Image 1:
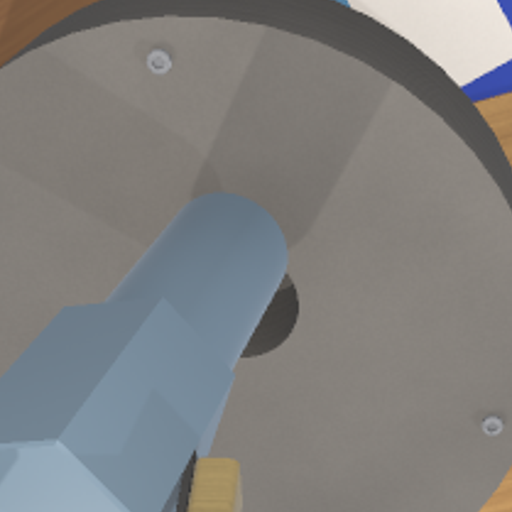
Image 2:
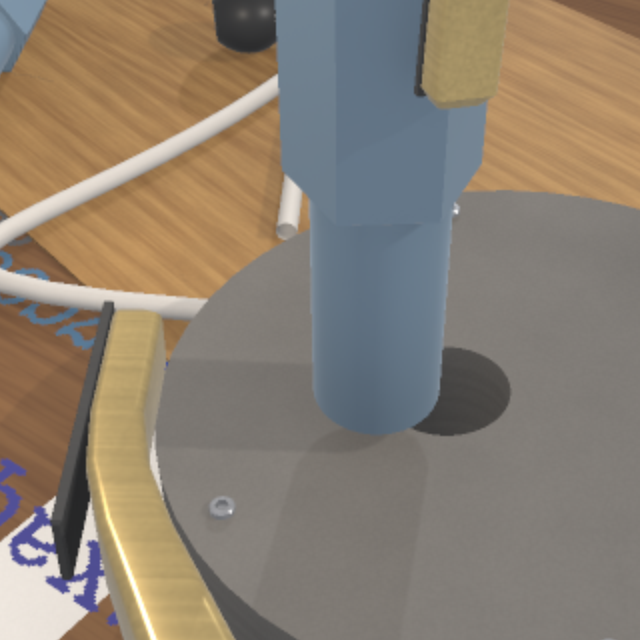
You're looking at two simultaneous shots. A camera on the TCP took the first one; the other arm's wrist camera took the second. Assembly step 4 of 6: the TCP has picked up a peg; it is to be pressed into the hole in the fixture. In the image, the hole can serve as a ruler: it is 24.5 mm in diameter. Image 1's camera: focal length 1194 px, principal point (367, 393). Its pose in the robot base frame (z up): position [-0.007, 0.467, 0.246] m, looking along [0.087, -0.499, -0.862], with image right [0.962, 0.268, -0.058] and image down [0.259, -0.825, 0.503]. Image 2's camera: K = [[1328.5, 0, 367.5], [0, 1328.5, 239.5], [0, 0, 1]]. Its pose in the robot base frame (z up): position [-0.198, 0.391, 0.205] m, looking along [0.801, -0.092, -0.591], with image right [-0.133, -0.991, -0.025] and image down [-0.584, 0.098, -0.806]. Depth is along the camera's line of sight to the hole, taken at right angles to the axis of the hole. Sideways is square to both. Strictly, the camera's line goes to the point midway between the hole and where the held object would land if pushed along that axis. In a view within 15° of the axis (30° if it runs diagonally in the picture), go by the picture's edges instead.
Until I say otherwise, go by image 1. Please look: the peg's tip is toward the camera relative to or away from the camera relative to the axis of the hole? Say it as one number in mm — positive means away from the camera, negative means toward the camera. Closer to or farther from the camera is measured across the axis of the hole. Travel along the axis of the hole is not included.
-13.2
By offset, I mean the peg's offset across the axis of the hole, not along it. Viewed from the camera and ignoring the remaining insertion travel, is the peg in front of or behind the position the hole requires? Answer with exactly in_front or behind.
in_front
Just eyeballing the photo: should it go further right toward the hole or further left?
It should go further right.
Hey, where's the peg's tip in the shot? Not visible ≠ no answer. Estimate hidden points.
(230, 247)
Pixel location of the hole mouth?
(237, 303)
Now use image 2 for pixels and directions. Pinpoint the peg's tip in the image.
(376, 390)
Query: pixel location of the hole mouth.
(445, 389)
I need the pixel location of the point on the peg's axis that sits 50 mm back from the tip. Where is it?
(381, 180)
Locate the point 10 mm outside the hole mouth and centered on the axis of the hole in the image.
(446, 349)
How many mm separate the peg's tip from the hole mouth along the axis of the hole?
5.0 mm
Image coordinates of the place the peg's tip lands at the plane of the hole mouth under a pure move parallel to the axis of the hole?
(376, 410)
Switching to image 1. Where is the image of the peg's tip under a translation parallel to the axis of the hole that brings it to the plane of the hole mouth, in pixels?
(234, 237)
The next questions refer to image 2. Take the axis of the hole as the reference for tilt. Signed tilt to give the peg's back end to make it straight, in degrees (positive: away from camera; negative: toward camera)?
+6°
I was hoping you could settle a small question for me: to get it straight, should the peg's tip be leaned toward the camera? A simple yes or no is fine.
Yes
